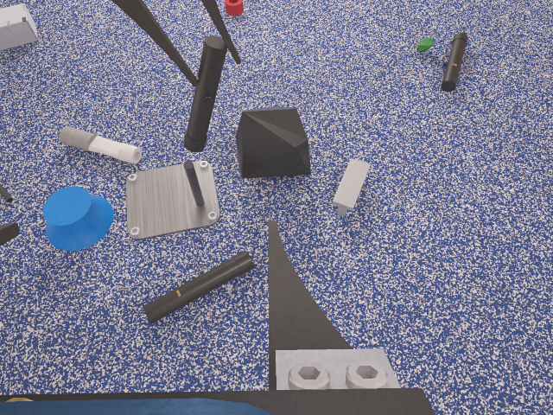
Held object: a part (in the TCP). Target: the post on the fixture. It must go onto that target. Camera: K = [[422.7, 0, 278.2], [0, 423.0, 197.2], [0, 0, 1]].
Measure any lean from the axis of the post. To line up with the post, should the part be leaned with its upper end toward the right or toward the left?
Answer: Its upper end should be leaned toward the left.
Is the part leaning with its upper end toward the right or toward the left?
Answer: Its upper end is leaning toward the right.
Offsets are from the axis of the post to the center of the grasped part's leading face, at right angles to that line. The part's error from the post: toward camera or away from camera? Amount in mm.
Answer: Away from camera, 4.5 mm.
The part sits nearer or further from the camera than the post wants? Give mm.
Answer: Further, 4.5 mm.
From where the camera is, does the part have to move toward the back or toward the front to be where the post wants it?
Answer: front
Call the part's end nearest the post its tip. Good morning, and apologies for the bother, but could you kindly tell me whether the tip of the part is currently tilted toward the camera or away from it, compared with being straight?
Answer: Toward
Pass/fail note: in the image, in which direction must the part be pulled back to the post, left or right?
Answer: Left
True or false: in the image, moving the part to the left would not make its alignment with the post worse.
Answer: True
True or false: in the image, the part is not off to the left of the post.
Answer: True
